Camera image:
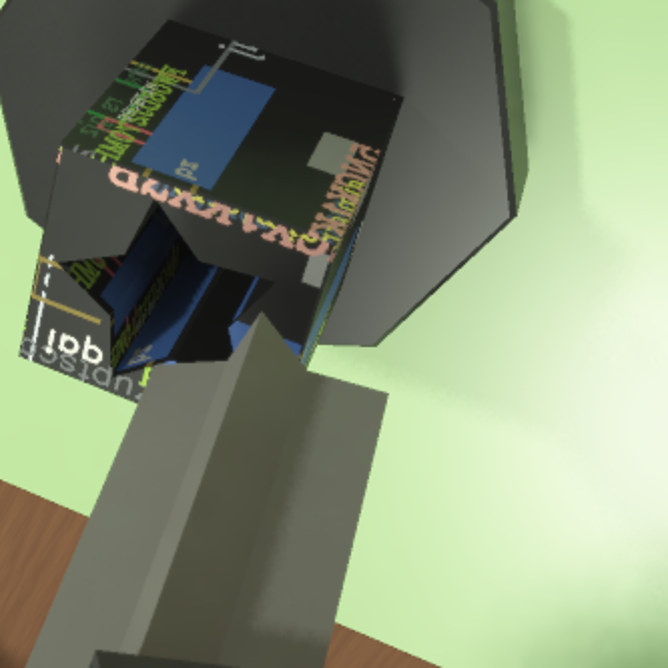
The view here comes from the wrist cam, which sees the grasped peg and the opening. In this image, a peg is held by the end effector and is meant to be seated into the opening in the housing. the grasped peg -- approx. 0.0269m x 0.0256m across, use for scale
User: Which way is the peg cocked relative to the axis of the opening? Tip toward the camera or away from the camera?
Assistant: Toward

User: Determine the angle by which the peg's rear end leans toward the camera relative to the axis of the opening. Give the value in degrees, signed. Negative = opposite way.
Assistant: -6

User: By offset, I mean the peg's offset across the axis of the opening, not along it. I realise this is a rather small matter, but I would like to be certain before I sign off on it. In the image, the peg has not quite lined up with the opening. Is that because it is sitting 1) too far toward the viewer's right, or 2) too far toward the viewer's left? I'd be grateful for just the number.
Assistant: 1

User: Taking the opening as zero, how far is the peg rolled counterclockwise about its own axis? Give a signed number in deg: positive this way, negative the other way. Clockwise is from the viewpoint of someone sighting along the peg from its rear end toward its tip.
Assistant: -1

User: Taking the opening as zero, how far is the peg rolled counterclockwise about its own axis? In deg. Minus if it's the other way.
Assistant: -1
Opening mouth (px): [166, 304]
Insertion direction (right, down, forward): [0.38, -0.42, 0.83]
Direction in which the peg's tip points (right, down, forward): [0.34, -0.54, 0.77]
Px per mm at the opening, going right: 8.2
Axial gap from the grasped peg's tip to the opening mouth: 10 mm
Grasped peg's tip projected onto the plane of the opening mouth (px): [294, 355]
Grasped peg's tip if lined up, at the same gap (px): [139, 349]
